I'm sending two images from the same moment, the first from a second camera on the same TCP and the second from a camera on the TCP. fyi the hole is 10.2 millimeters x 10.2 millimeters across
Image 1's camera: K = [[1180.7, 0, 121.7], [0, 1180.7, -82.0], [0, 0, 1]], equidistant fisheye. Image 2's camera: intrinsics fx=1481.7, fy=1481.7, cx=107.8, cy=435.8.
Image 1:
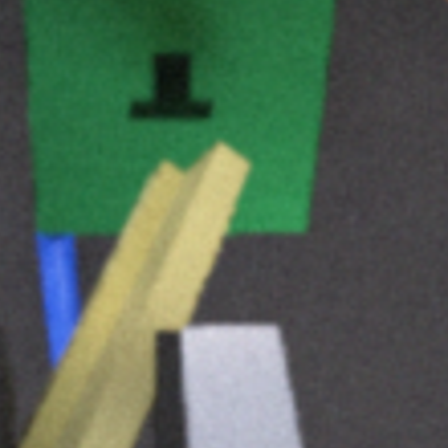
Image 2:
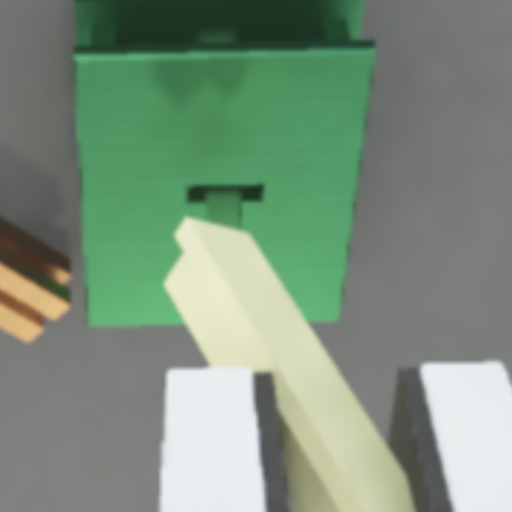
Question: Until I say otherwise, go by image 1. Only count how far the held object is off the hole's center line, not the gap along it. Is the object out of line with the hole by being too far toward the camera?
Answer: No
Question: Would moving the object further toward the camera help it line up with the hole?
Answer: Yes
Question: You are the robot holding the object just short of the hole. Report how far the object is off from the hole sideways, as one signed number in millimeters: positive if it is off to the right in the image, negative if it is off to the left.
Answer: +3.9 mm
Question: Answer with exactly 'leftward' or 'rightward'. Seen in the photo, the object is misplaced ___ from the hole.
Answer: rightward
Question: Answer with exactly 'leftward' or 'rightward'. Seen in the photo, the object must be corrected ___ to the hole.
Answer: leftward
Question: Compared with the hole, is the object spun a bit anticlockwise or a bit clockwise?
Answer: clockwise
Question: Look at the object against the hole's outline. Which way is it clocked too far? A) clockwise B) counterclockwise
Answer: A
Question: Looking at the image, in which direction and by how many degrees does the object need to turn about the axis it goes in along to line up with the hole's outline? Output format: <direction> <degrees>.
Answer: counterclockwise 32
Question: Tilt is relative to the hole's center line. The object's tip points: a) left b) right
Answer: b
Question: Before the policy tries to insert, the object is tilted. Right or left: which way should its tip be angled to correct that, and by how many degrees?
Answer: Left, 20 degrees
